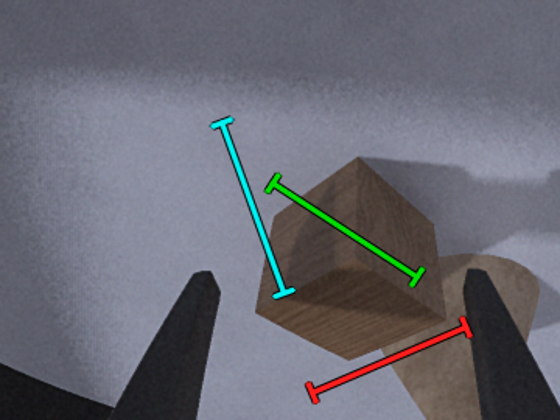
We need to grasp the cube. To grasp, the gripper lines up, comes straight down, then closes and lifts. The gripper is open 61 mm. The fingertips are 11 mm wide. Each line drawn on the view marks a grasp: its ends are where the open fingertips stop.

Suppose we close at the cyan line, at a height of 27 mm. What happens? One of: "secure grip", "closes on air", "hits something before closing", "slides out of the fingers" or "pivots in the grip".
hits something before closing
